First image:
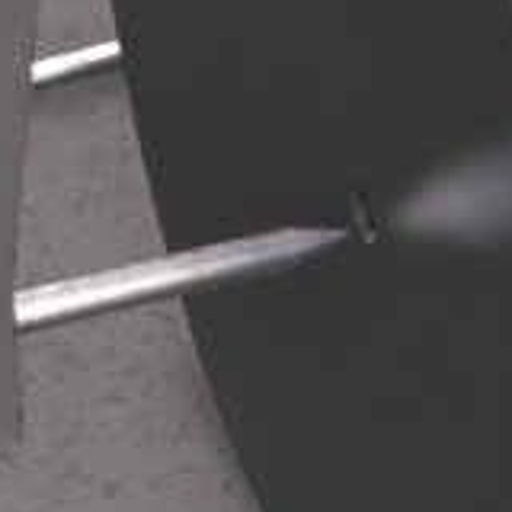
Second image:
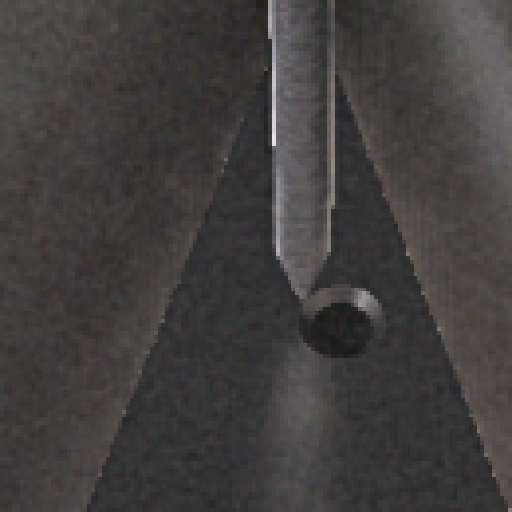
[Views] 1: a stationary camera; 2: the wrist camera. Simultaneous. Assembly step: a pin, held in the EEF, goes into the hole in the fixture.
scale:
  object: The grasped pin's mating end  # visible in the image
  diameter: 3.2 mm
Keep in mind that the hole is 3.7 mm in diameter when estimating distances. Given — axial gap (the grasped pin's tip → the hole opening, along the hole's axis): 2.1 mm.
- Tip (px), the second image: (303, 297)
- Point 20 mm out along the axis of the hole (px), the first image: (119, 270)
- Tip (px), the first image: (347, 233)

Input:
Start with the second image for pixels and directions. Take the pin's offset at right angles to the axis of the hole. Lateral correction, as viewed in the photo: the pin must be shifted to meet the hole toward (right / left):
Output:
Right

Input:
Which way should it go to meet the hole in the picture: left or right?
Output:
Right
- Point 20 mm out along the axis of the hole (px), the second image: (344, 87)
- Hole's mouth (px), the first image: (362, 211)
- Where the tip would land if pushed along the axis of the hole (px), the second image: (303, 319)
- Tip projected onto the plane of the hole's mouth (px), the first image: (372, 227)
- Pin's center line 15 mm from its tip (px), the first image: (165, 278)
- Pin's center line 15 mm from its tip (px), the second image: (302, 122)
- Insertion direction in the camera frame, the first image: [0.91, -0.22, 0.34]
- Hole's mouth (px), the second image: (341, 321)
